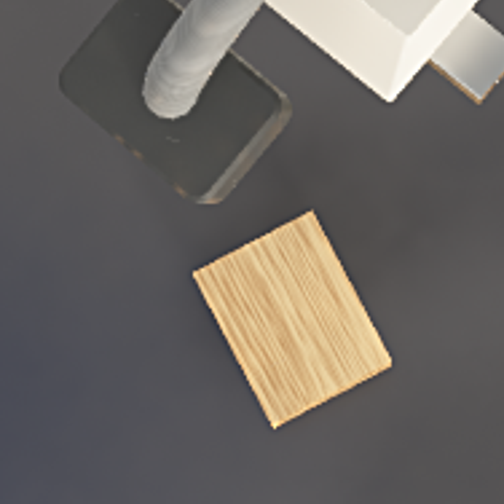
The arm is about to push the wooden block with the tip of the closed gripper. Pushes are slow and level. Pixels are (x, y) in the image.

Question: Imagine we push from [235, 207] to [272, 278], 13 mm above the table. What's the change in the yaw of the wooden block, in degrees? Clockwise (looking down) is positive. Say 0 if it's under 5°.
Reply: 0
